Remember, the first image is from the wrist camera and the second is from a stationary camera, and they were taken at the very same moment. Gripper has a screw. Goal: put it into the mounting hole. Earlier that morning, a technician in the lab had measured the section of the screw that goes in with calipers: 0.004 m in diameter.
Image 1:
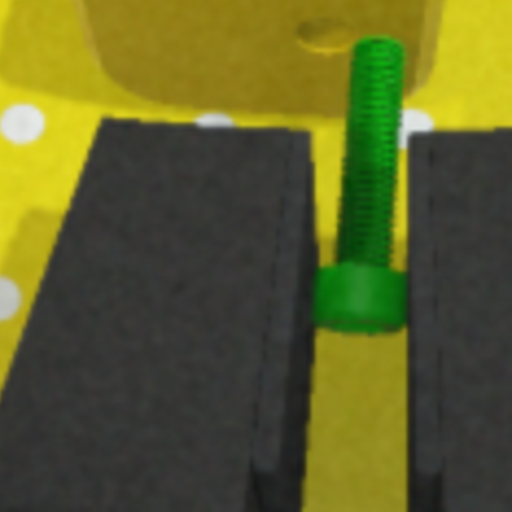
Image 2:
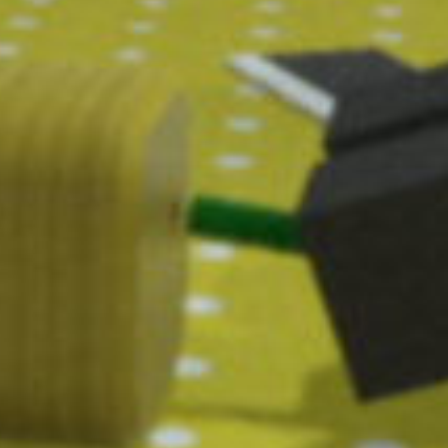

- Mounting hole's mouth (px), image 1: [326, 36]
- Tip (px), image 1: [379, 47]
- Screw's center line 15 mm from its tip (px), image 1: [364, 239]
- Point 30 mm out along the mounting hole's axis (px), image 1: [306, 436]
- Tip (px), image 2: [191, 214]
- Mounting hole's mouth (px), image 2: [175, 225]
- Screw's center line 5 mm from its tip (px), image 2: [250, 225]
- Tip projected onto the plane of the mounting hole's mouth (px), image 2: [182, 213]
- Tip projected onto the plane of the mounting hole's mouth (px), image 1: [379, 39]
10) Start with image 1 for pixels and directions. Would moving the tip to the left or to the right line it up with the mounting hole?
Left
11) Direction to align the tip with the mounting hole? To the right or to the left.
Left
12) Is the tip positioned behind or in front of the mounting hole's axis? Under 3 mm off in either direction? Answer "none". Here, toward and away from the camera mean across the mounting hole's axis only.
none
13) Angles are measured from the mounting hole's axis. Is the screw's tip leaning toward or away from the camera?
It's leaning toward the camera.
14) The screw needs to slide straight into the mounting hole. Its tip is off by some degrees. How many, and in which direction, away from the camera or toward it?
6 degrees, toward the camera.
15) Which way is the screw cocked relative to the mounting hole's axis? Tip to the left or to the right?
Right
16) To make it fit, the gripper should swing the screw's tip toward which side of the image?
Left
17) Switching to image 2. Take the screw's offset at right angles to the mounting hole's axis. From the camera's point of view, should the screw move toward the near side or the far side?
Toward the near side.
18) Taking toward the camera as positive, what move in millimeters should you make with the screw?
3.8 mm
